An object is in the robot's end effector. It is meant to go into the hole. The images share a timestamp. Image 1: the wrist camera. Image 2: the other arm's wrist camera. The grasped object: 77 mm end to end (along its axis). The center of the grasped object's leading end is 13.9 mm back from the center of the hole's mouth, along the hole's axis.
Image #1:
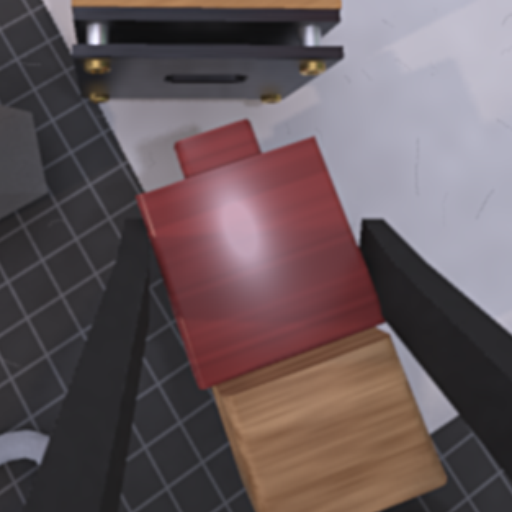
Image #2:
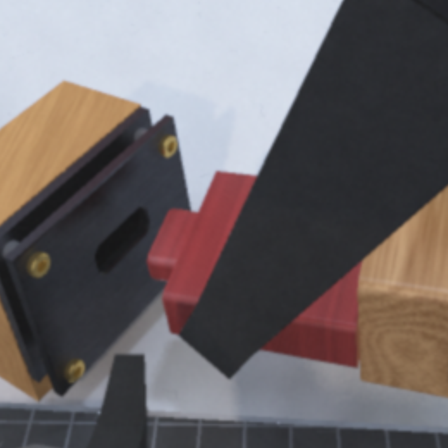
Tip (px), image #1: (210, 131)
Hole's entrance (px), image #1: (205, 79)
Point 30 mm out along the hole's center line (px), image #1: (209, 201)
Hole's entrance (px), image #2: (123, 239)
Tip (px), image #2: (161, 242)
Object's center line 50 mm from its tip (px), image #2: (372, 273)
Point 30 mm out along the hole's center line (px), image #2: (218, 282)
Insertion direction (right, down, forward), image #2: [-0.76, -0.25, 0.60]
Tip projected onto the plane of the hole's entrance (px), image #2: (118, 224)
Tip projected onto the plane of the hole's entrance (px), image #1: (208, 74)
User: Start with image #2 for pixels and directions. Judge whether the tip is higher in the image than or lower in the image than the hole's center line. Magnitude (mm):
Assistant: Higher, 3 mm
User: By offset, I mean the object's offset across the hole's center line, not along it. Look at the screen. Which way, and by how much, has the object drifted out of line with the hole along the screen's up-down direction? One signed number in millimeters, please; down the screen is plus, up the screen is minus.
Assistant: -3 mm
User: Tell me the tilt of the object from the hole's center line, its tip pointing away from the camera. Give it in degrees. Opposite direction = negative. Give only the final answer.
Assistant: -12
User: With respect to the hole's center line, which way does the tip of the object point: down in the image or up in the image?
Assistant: Down
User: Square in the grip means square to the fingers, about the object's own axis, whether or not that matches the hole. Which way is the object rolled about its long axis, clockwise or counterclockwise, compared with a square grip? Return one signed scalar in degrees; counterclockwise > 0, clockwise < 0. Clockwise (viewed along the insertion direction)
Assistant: 0
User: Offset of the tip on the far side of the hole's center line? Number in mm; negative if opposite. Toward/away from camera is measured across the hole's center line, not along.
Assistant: -5
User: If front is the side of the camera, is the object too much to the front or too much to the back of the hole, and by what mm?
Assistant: Too much to the front, 5 mm.
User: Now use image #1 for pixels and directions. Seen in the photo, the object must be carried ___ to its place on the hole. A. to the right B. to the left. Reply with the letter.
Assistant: B
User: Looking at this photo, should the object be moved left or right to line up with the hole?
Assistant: It should be moved left.
